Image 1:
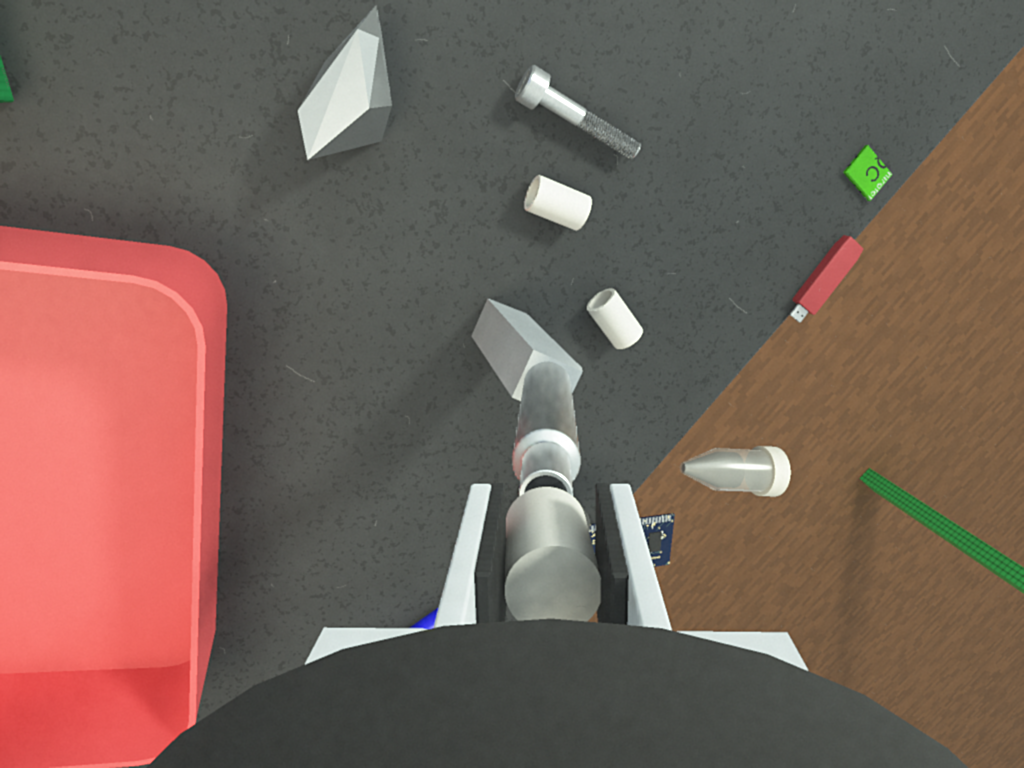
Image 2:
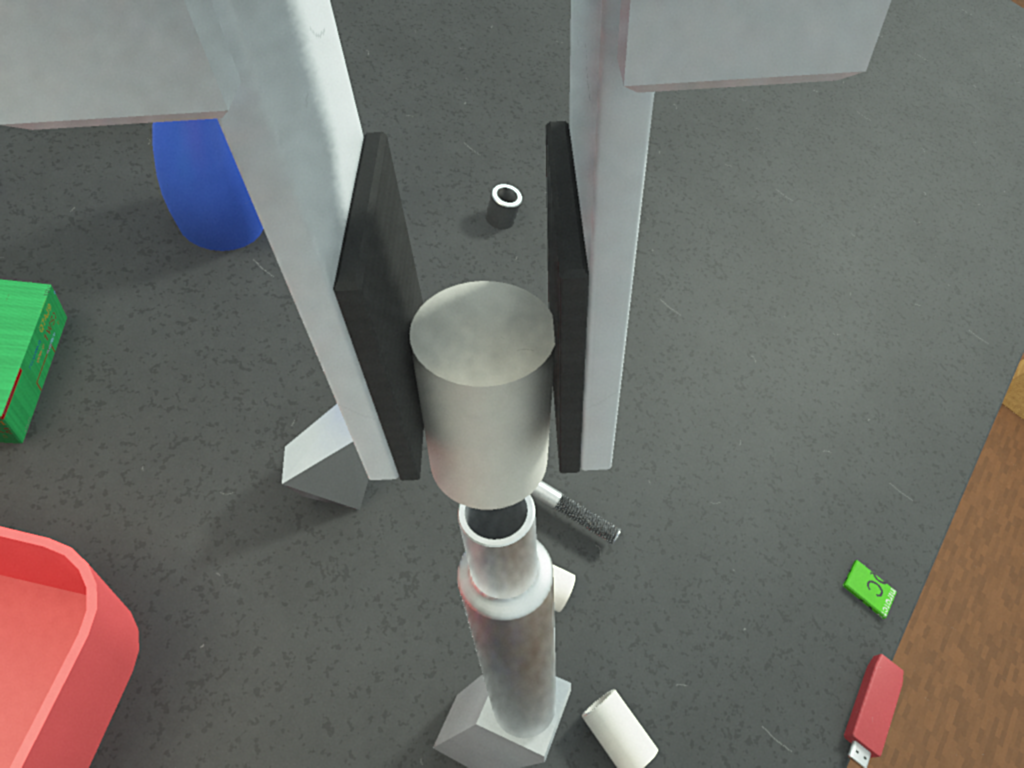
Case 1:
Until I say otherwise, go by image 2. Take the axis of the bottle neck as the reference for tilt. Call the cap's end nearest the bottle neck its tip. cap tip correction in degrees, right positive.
3
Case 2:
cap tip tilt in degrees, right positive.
-3
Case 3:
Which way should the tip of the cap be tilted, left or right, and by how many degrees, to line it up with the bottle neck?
Right, 3 degrees
